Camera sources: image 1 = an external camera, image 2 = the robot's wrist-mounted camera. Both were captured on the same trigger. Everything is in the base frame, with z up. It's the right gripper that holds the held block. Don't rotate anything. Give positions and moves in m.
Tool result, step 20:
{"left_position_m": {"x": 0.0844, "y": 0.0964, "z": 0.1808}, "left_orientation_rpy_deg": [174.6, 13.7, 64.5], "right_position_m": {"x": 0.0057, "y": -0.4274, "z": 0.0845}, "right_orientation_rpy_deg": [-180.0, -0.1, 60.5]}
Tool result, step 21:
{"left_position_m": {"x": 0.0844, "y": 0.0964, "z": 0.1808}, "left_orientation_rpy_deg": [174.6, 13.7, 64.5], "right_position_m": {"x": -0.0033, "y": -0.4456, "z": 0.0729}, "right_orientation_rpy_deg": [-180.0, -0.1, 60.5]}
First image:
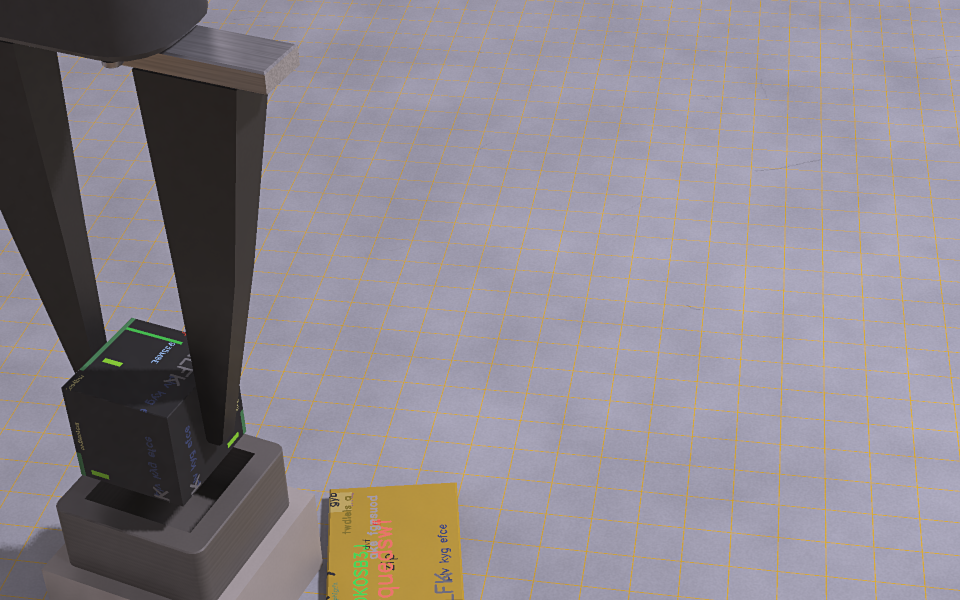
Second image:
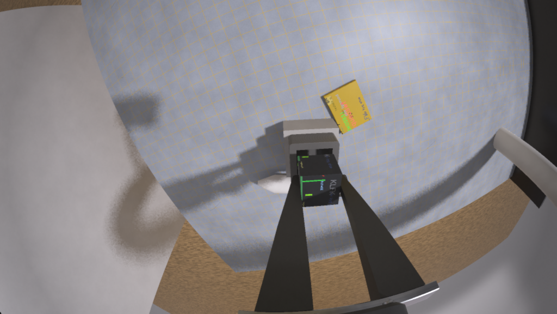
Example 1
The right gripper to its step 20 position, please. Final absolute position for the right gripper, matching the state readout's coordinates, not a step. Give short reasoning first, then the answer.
Now at {"x": -0.0033, "y": -0.4456, "z": 0.0729}
Move by {"x": 0.0090, "y": 0.0182, "z": 0.0116}
x: -0.0033 + 0.0090 = 0.0057
y: -0.4456 + 0.0182 = -0.4274
z: 0.0729 + 0.0116 = 0.0845
So: {"x": 0.0057, "y": -0.4274, "z": 0.0845}

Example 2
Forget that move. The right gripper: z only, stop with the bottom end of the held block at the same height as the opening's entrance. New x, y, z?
{"x": -0.0033, "y": -0.4456, "z": 0.0640}

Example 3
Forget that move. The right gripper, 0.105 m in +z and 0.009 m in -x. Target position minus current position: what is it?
{"x": -0.0090, "y": 0.0000, "z": 0.1050}
